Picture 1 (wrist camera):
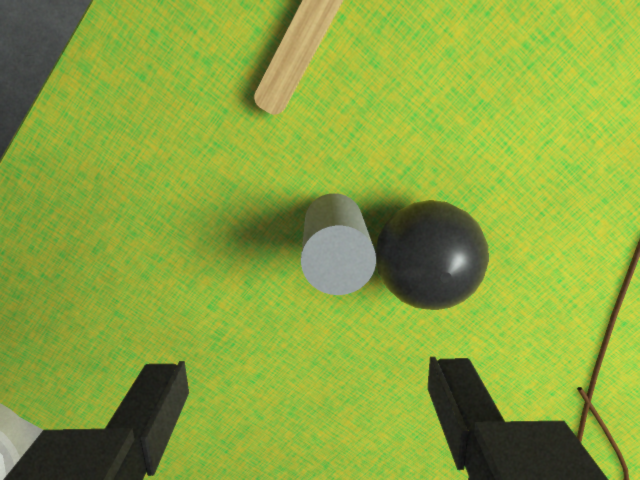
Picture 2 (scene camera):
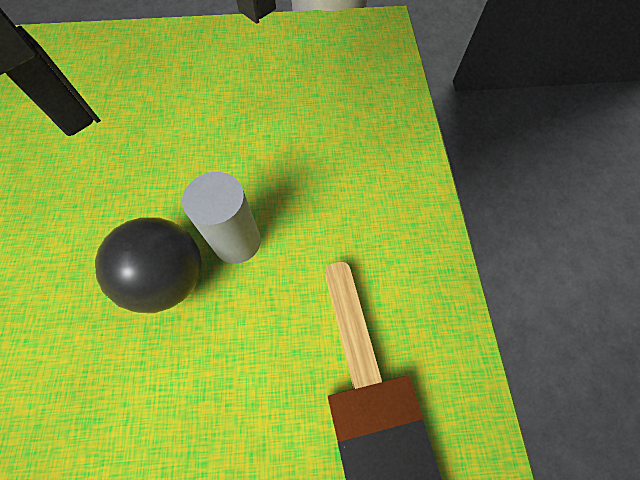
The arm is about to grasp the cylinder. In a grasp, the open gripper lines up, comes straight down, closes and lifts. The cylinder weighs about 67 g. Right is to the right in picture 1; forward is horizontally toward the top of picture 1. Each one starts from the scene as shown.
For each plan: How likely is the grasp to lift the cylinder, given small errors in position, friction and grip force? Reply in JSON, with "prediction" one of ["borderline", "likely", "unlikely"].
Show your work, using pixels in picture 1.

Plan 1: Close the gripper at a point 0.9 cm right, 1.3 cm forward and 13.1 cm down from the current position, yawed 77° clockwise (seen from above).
Open fingertips: (311, 153) and (341, 270)
Their height above the table: 2.5 cm
Way in: clear.
The fingers overlap it by 4.4 cm from their tips.
Width at the pads: 3.6 cm
Once gripped, the pads press on it head-on.
Weight: about 67 g
Center of mass: (335, 238), 0.1 cm horizontally from the middle of where it's gripped
The pads can hold that.
Answer: {"prediction": "likely"}

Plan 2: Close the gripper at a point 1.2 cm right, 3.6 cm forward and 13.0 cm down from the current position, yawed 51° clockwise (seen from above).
Open fingertips: (290, 124) and (372, 222)
Their height above the table: 2.6 cm
Way in: a finger hits the cylinder at (375, 256).
Answer: {"prediction": "unlikely"}

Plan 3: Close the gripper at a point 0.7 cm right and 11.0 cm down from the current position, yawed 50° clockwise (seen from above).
Open fingertips: (280, 198) and (366, 292)
Their height above the table: 4.5 cm
Way in: clear.
The fingers overlap it by 2.3 cm from their tips.
Width at the pads: 3.6 cm
Once gripped, the pads press on it head-on.
Weight: about 67 g
Center of mass: (335, 238), 0.6 cm horizontally from the middle of where it's gripped
The pads can hold that.
Answer: {"prediction": "likely"}

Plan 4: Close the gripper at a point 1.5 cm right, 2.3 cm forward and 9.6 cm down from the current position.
Open fingertips: (267, 215) and (414, 212)
Their height above the table: 6.0 cm
Way in: clear.
The fingers overlap it by 0.9 cm from their tips.
They only catch its edge, so the first finger pushes it aside.
Answer: {"prediction": "unlikely"}

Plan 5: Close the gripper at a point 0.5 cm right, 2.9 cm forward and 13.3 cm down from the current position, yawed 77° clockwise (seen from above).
Open fingertips: (304, 123) and (335, 244)
Their height above the table: 2.3 cm
Way in: a finger hits the cylinder at (349, 273).
Answer: {"prediction": "unlikely"}

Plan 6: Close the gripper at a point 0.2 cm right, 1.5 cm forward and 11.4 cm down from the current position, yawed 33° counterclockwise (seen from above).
Open fingertips: (262, 254) and (372, 182)
Their height above the table: 4.1 cm
Way in: clear.
The fingers overlap it by 2.7 cm from their tips.
They meet a corner or a slope.
That's too steep for friction to hold.
Answer: {"prediction": "unlikely"}
